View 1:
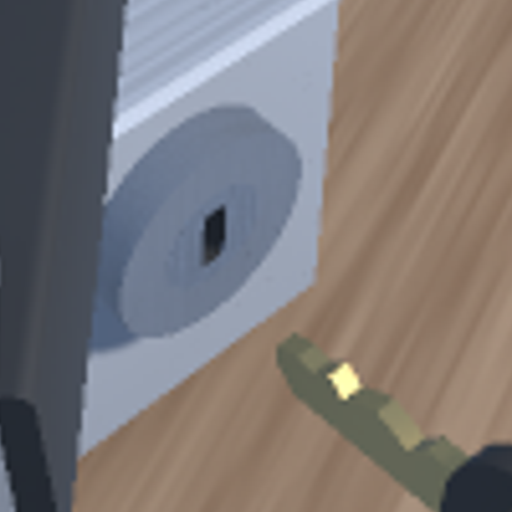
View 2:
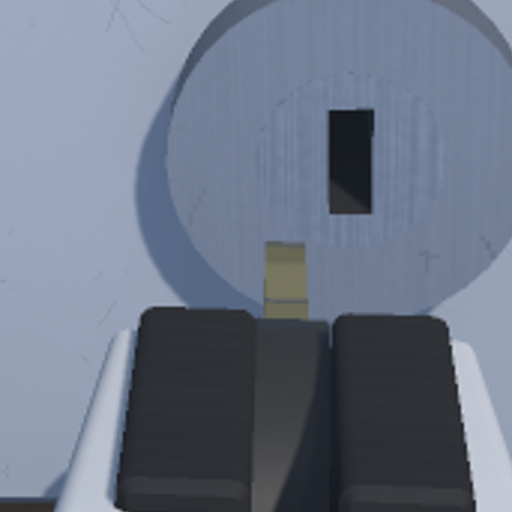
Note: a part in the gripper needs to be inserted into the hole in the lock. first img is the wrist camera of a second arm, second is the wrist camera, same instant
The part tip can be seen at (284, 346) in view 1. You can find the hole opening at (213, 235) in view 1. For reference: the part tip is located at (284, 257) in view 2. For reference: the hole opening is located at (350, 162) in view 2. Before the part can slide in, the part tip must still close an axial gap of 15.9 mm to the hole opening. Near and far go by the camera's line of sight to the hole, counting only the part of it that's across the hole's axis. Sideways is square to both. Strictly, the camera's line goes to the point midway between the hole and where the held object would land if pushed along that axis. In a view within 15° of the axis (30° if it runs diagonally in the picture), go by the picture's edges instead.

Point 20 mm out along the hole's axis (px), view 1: (343, 348)
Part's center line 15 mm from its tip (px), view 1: (390, 434)
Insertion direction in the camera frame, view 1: [-0.72, -0.46, 0.52]
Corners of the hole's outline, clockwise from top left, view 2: (327, 109), (373, 108), (373, 213), (328, 214)
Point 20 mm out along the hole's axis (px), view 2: (355, 288)
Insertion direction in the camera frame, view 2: [0.04, -0.49, 0.87]
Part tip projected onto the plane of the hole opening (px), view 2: (287, 160)
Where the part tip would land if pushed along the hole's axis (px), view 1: (182, 256)

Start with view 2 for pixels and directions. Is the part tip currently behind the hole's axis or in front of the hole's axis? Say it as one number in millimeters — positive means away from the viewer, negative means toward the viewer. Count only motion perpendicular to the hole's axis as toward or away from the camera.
0

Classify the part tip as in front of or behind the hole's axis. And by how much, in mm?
0 mm

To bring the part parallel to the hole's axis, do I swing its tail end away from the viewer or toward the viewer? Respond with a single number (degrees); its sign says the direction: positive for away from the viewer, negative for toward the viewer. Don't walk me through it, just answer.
2

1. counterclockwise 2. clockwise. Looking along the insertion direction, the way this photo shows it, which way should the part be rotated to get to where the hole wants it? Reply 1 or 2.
1

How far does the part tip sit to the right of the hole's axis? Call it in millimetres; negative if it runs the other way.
-4

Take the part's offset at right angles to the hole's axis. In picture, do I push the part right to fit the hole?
Yes

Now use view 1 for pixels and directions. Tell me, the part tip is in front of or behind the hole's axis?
In front

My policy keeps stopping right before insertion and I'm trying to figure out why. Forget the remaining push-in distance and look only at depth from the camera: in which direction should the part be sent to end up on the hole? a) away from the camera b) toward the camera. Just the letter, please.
a
